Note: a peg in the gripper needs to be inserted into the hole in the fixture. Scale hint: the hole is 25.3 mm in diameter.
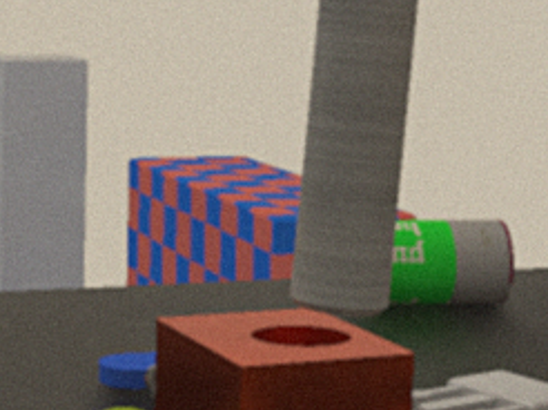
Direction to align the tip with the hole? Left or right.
Left
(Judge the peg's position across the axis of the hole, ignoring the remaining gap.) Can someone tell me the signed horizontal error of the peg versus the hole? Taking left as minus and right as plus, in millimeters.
+8.8 mm
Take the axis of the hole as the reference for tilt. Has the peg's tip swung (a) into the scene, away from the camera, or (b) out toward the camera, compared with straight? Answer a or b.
b
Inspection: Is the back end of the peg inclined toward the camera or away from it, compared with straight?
The back end is inclined 2° away from the camera.
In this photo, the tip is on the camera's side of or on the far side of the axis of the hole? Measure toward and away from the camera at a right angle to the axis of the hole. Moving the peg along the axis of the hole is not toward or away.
Camera's side
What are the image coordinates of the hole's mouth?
(301, 335)
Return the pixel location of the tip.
(338, 308)
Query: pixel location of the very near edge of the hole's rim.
(300, 346)
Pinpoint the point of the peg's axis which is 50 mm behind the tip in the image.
(358, 100)
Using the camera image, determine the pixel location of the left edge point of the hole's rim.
(250, 334)
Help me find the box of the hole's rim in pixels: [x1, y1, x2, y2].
[250, 325, 351, 347]
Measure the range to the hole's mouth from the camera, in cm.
45.8 cm
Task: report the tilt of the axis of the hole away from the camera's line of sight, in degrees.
78 deg
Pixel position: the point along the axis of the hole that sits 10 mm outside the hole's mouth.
(302, 296)
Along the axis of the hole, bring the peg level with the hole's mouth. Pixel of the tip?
(336, 351)
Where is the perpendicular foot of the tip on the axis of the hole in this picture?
(302, 294)
